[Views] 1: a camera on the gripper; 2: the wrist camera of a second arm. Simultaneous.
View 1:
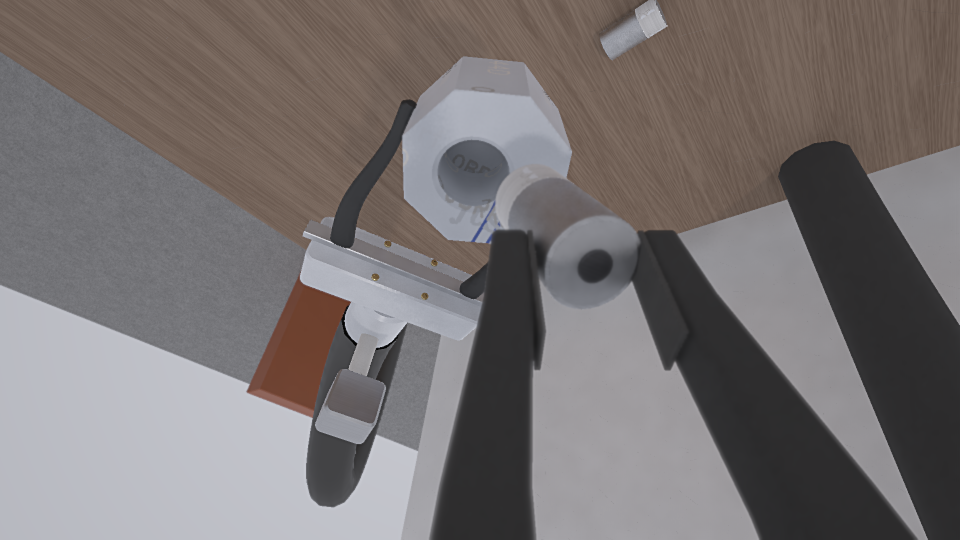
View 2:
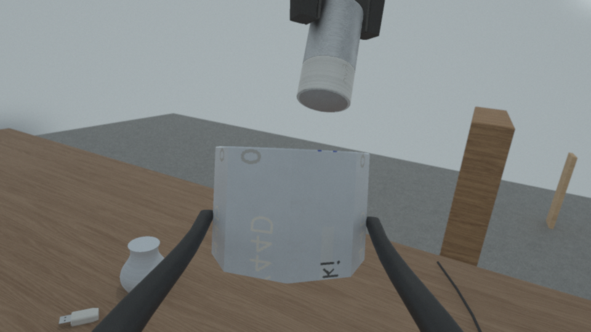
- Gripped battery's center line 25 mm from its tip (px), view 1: [557, 227]
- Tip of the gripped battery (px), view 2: [323, 101]
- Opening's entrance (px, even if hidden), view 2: [284, 149]
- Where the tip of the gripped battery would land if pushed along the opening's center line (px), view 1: [527, 170]
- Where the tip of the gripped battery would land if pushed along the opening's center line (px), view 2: [320, 151]
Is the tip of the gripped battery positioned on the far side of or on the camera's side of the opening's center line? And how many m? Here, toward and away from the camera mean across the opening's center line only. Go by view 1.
0.002 m to the camera's side
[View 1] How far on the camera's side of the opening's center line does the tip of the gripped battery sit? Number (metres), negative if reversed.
0.002
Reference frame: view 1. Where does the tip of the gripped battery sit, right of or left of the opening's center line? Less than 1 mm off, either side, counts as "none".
Right
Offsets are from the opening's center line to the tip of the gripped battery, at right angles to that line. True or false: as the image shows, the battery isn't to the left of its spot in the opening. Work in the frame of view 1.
True
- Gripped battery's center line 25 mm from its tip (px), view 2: [330, 55]
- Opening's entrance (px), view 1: [473, 176]
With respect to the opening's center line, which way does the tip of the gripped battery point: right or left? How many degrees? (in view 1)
14° left
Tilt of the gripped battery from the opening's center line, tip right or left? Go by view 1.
Left
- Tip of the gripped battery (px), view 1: [531, 200]
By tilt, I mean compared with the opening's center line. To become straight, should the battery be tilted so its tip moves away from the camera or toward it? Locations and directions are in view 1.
It should be tilted so its tip moves toward the camera.
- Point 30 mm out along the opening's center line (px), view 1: [469, 217]
